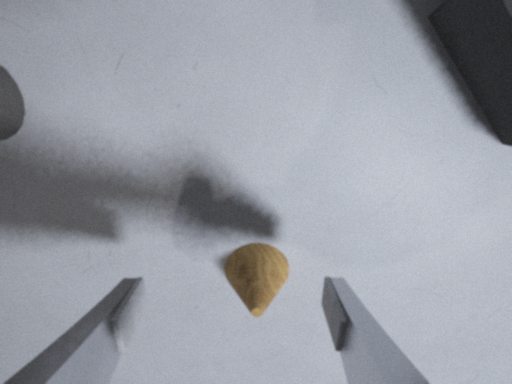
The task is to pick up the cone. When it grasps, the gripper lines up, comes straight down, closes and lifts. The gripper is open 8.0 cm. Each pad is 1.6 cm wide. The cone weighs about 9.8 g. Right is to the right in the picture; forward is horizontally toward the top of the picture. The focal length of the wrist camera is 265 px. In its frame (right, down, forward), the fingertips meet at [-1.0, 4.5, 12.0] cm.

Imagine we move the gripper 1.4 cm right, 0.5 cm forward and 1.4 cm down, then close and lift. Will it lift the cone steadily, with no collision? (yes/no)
no

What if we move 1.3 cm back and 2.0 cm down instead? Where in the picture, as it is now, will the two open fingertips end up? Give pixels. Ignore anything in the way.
[164, 282] and [311, 282]
